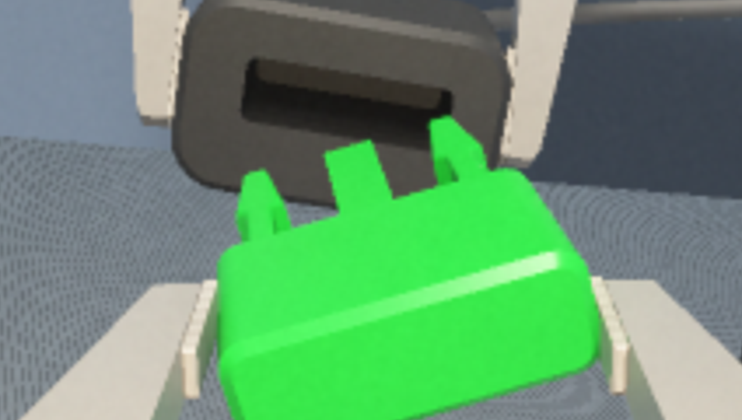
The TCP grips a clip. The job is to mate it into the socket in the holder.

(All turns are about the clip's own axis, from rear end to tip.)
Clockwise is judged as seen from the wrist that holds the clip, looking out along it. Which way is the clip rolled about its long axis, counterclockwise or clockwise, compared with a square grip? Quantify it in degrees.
Counterclockwise, 14 degrees
